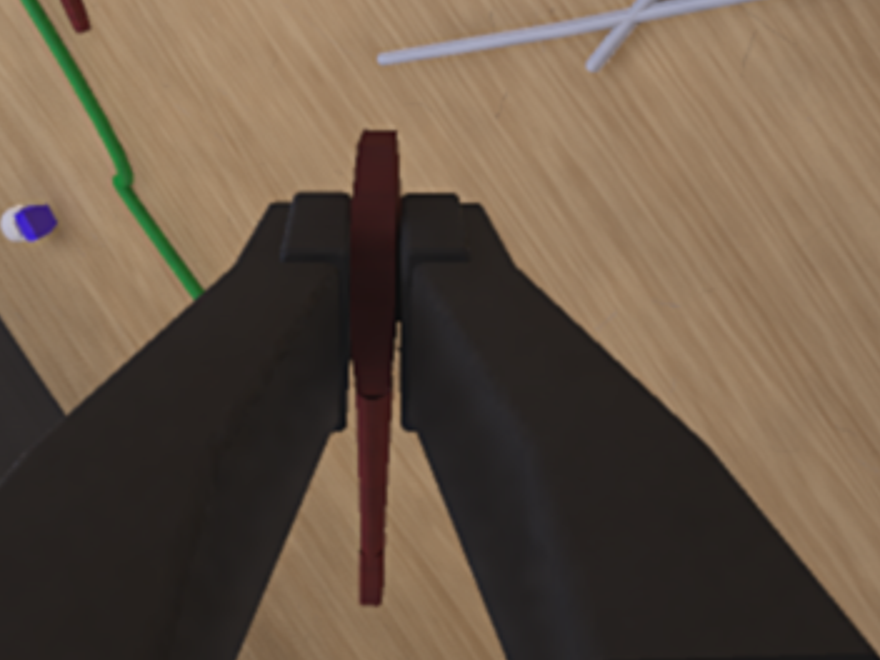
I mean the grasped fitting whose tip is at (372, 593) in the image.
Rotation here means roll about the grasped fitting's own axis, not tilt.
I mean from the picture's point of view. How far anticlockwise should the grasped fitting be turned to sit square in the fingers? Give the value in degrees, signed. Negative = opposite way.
7
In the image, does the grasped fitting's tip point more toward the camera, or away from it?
away
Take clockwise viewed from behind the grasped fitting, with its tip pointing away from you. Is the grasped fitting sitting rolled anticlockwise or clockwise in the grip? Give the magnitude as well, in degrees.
clockwise, 7°
